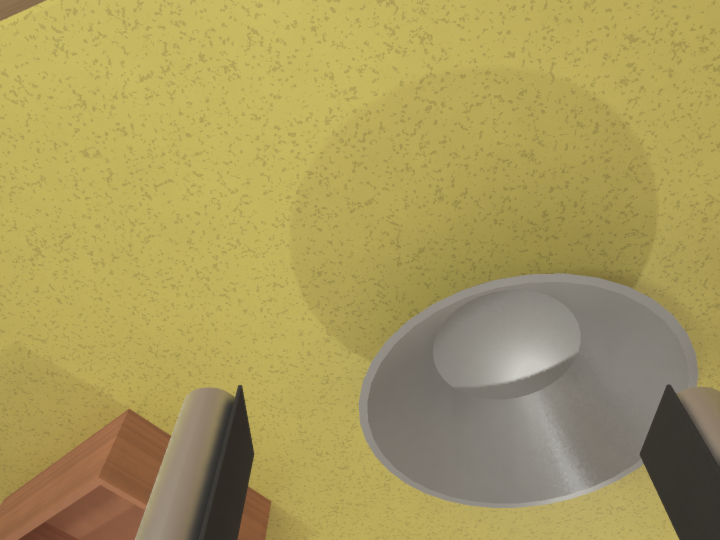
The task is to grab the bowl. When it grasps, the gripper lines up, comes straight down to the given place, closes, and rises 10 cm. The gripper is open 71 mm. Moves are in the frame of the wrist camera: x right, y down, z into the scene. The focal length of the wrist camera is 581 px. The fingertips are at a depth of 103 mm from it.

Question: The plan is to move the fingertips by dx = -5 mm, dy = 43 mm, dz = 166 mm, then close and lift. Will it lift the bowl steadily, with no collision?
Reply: No.

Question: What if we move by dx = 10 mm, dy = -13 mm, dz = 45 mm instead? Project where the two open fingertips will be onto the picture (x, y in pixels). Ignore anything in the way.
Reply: (322, 324) and (602, 323)

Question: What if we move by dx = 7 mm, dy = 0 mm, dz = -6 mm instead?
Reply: (280, 432) and (709, 432)

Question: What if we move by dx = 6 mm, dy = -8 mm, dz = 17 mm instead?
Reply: (292, 360) and (638, 360)

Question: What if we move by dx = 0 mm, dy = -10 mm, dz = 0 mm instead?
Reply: (248, 366) and (652, 365)

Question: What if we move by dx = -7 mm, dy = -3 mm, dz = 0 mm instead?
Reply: (207, 403) and (610, 402)

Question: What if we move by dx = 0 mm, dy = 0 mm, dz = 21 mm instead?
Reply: (267, 395) and (602, 395)

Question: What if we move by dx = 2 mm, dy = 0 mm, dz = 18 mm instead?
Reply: (274, 401) and (618, 400)
